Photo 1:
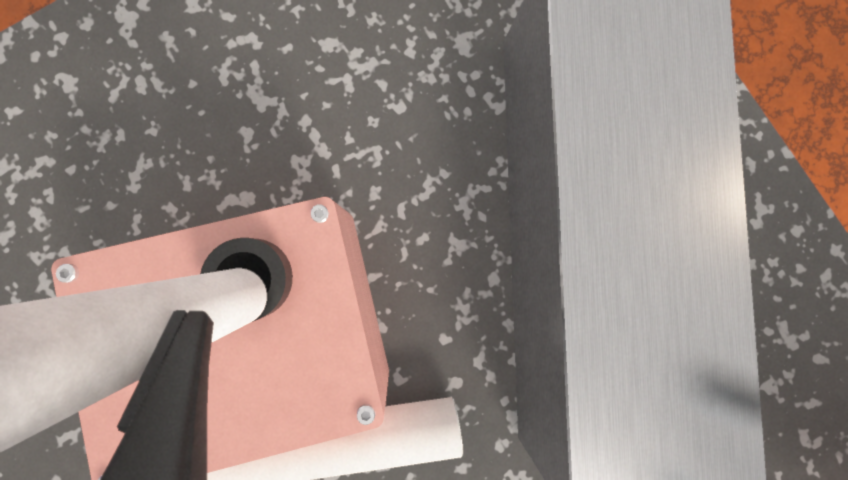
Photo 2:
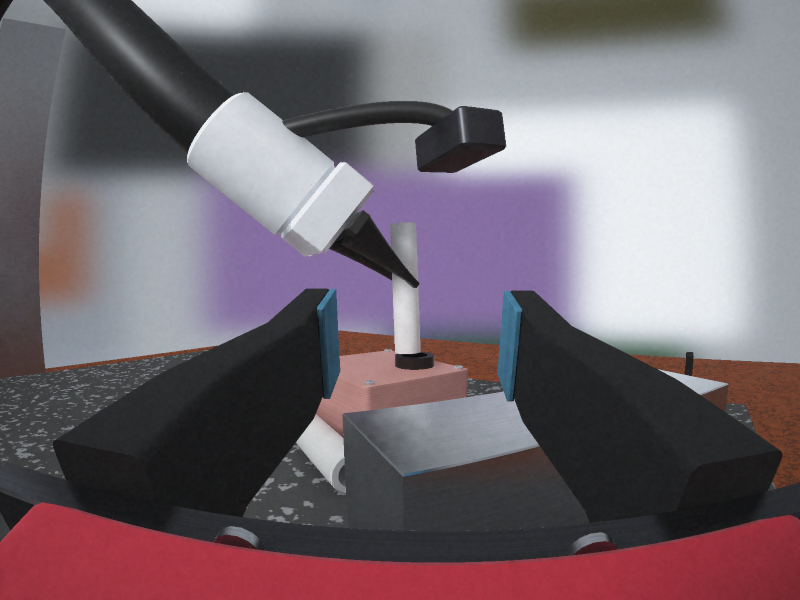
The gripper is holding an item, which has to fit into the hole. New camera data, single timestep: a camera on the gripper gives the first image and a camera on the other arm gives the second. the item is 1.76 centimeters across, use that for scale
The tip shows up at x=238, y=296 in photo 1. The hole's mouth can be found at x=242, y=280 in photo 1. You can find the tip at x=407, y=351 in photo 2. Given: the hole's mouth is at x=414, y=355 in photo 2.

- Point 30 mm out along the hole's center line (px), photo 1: x=188, y=289
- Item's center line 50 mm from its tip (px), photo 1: x=110, y=338
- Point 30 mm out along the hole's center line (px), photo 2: x=414, y=311
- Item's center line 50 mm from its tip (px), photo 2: x=405, y=278
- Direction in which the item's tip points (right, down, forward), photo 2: [0.04, 1.00, 0.06]
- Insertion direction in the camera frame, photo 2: [0.01, 1.00, 0.06]
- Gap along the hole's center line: 3 mm
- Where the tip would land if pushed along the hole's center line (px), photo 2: x=407, y=355
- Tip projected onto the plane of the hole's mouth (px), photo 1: x=241, y=295
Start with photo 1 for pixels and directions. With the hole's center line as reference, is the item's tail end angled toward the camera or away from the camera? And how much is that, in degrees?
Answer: Away, 1°
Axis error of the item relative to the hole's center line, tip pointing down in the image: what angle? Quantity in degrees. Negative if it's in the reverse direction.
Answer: -2
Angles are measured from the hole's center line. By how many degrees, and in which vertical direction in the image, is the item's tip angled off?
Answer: 2° up
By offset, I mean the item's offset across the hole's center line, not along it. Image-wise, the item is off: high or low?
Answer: Low
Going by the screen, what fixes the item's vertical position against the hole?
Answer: Bring it higher
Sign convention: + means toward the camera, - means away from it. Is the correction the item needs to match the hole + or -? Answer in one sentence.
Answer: The correction is +.
